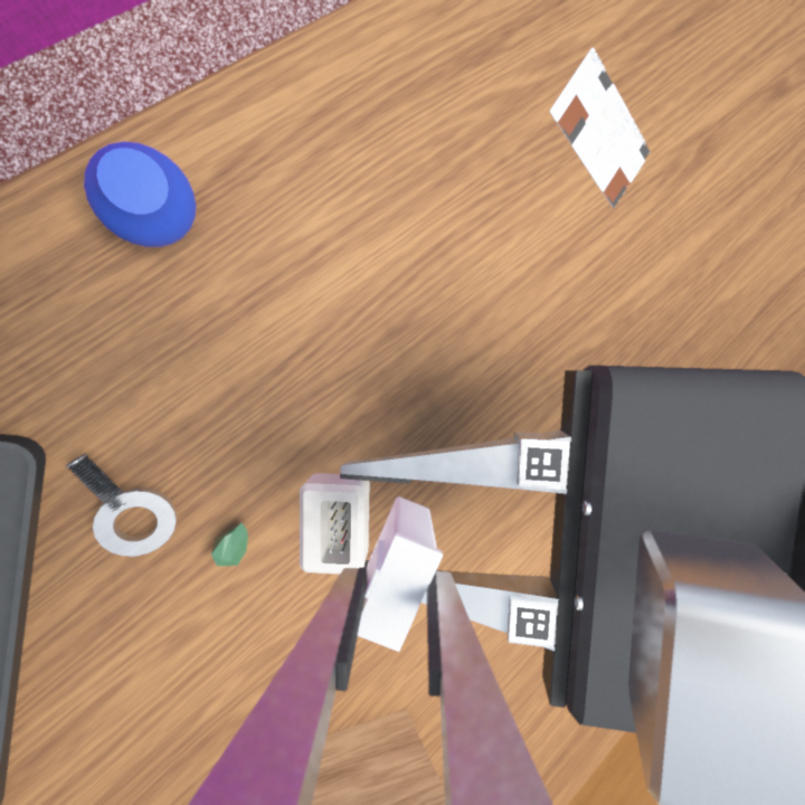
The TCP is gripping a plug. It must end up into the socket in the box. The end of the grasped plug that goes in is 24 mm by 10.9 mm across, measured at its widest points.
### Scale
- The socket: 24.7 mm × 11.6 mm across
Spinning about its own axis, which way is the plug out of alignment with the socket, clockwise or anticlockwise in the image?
It's out clockwise.
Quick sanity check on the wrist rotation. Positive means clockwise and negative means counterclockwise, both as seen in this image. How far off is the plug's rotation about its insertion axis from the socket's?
21.1°
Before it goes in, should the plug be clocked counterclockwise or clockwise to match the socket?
counterclockwise
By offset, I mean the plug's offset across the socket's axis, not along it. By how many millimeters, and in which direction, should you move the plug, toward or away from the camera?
18.1 mm away from the camera
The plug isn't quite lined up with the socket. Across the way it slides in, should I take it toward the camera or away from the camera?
away
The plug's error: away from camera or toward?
Toward the camera.
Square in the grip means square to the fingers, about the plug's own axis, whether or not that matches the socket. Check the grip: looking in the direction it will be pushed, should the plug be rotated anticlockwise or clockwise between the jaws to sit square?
It should be rotated anticlockwise between the jaws.
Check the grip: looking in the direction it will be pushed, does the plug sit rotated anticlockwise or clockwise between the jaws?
It sits rotated clockwise between the jaws.
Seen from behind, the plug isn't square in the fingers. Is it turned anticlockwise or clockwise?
clockwise
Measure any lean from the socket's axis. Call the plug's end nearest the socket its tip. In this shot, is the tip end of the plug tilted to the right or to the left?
It's tilted to the left.
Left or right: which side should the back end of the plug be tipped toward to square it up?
Left
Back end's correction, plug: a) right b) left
b
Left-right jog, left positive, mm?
20.6 mm
